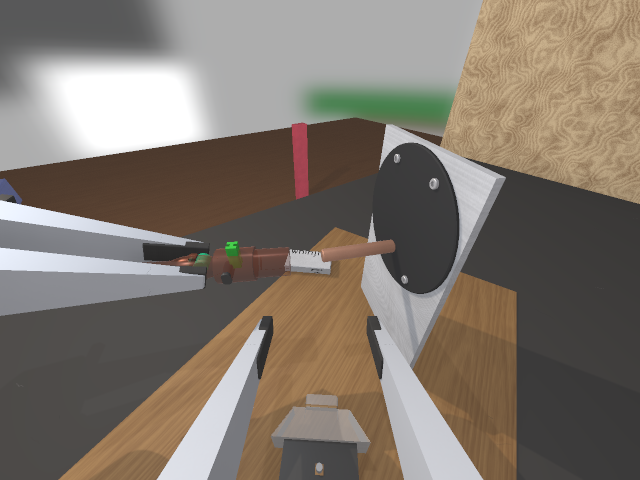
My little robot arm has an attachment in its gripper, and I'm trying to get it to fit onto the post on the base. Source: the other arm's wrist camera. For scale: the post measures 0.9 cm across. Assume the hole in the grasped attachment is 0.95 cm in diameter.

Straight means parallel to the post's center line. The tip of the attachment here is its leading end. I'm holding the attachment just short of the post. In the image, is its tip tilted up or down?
Down

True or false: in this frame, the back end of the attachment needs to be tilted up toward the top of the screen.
False

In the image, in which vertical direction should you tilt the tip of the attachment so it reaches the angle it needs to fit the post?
Up

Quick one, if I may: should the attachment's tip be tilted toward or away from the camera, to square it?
Away

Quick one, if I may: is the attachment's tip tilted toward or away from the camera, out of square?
Toward
